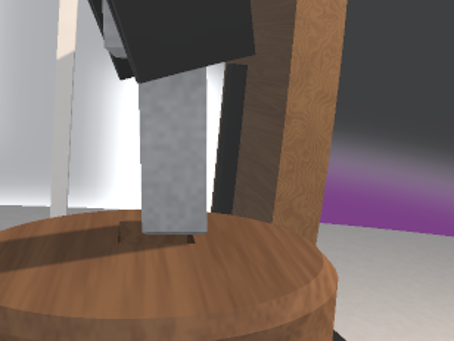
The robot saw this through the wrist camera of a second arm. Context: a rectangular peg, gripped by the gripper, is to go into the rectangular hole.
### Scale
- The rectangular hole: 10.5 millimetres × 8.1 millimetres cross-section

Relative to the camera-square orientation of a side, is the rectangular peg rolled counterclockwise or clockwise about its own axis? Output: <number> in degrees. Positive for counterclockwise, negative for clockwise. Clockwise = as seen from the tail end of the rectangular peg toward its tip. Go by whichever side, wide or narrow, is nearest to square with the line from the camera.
-0.5
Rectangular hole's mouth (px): (154, 231)
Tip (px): (174, 224)
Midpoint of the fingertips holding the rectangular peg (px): (179, 68)
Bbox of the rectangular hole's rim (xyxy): [117, 219, 195, 244]
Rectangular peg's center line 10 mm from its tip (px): (173, 135)
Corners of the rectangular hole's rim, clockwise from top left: (119, 221), (187, 219), (195, 243), (117, 244)
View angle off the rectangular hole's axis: 75.5°
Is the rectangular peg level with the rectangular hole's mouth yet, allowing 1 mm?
Yes
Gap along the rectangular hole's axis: 0.7 mm
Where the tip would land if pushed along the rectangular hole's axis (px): (174, 230)
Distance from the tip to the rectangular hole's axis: 2.2 mm
